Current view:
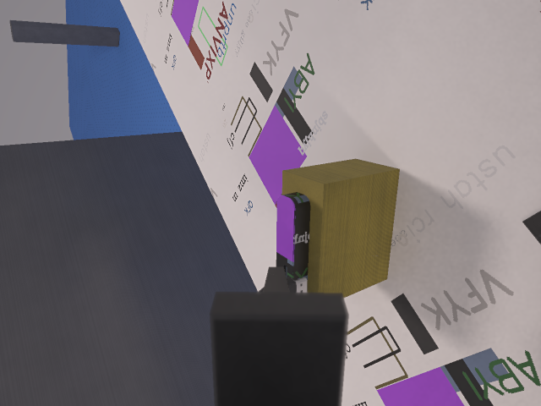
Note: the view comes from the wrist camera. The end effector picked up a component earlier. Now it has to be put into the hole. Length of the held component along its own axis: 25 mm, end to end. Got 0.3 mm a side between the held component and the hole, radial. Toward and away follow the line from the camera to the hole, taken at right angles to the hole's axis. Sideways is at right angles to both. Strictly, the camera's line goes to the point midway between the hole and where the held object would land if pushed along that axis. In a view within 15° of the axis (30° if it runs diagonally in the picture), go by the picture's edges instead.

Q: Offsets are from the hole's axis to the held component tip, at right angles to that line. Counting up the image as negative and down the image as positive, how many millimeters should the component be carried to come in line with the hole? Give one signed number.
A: -9.3 mm
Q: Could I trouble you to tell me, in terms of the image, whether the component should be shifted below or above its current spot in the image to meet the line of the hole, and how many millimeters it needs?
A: Above, 9.3 mm
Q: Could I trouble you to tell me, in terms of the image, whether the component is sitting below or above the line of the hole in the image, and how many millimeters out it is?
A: Below, 9.3 mm
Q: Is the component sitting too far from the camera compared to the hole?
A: No
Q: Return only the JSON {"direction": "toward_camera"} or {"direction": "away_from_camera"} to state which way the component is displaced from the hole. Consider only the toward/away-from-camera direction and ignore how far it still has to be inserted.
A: {"direction": "toward_camera"}
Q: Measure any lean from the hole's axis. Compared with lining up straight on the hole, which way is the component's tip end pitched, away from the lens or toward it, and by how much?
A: Toward the lens, 7°
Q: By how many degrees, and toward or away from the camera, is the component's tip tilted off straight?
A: 7 degrees, toward the camera.
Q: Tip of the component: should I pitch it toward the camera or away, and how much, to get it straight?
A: Away, 7°
